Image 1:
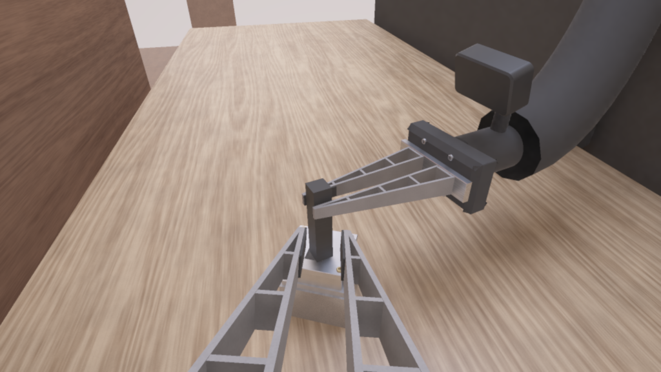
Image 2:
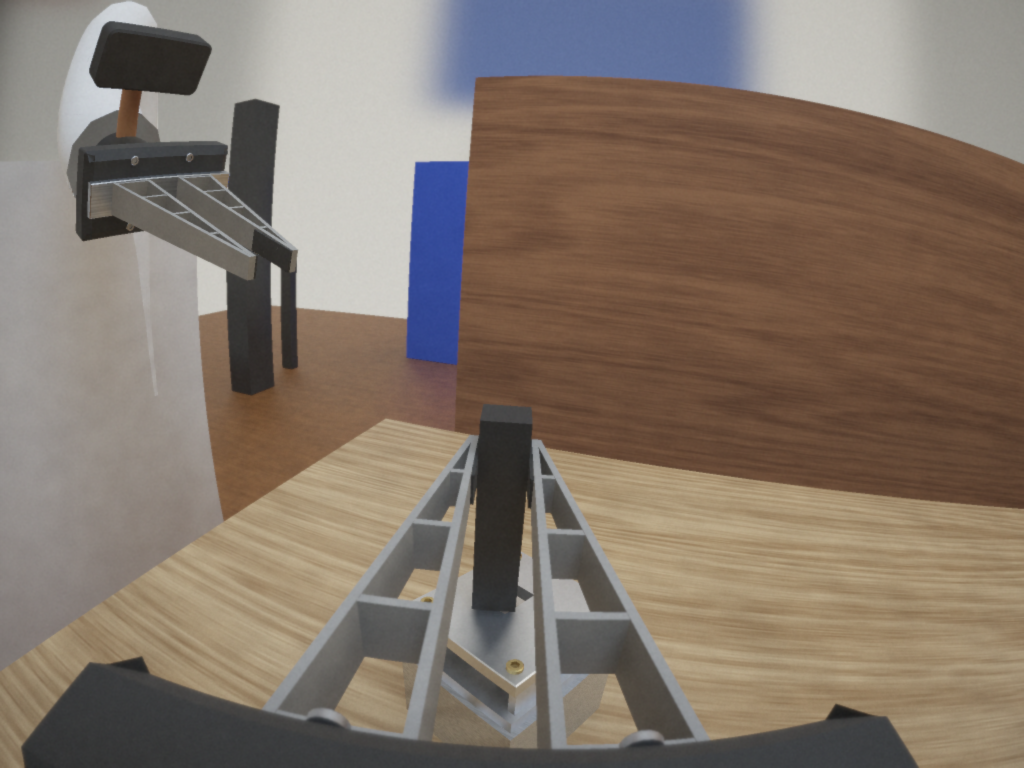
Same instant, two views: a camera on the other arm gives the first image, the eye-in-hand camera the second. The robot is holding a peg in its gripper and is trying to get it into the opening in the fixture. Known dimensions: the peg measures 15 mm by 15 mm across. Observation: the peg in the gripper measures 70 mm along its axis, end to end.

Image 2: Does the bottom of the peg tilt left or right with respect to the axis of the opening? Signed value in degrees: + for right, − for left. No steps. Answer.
0
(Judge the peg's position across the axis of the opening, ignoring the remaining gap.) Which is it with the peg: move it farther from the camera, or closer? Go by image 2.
Move it farther from the camera, 3.6 mm.
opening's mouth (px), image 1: (315, 253)
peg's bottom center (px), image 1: (321, 253)
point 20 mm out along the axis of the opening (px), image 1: (314, 236)
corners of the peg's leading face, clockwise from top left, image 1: (309, 251), (325, 245), (333, 256), (316, 262)
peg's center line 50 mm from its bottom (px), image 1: (319, 206)
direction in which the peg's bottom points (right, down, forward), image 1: [0.02, 0.83, 0.55]
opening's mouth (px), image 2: (504, 594)
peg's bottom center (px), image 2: (494, 597)
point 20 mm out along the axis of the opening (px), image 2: (507, 550)
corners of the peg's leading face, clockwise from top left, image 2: (474, 582), (515, 585), (515, 612), (471, 609)
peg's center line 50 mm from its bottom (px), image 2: (502, 473)
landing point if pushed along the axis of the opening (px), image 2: (494, 599)
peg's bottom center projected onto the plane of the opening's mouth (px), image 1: (321, 254)
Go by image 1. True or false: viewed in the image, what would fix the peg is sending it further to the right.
False
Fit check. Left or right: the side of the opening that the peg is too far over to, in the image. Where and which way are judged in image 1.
Right
